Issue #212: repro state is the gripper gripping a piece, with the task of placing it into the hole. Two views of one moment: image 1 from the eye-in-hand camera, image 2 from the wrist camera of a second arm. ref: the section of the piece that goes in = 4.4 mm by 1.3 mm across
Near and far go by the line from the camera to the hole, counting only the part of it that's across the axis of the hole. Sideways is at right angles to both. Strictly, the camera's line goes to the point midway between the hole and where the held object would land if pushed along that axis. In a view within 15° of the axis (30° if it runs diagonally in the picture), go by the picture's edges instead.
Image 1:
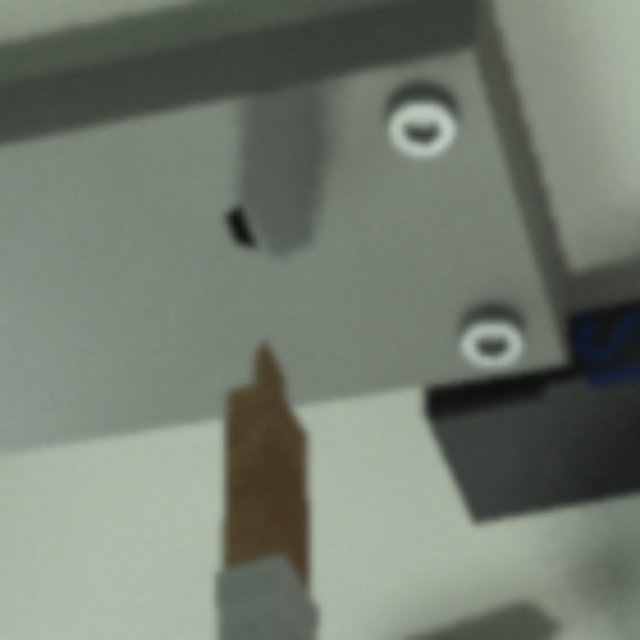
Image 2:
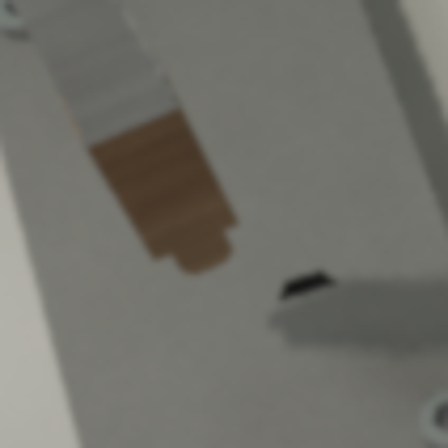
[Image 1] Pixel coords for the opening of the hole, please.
(239, 228)
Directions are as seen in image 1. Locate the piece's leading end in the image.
(267, 350)
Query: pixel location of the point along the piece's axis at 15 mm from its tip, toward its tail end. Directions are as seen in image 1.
(267, 495)
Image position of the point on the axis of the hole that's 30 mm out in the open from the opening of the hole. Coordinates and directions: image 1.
(202, 509)
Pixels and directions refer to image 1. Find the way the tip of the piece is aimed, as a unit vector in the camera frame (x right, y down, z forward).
[0.00, -0.63, 0.78]
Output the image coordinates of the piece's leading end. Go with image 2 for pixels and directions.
(210, 265)
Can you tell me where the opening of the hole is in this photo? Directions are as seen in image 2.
(305, 284)
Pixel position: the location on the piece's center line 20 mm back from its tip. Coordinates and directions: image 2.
(135, 128)
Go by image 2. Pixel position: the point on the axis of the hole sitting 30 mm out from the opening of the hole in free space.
(221, 54)
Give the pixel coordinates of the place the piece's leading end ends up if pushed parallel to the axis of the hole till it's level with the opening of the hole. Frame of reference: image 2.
(233, 317)
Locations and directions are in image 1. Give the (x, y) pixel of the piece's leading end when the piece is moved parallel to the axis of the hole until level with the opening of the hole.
(274, 283)
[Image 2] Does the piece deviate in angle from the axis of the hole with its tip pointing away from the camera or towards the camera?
Away
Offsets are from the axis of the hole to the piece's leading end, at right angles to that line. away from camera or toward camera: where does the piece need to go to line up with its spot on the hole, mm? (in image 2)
away from camera, 0.6 mm
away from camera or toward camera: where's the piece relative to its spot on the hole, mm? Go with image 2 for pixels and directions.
toward camera, 0.6 mm
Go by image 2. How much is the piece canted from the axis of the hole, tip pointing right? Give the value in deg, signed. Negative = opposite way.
2
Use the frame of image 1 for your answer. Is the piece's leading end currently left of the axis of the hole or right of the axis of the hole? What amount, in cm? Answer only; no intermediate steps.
0.34 cm right
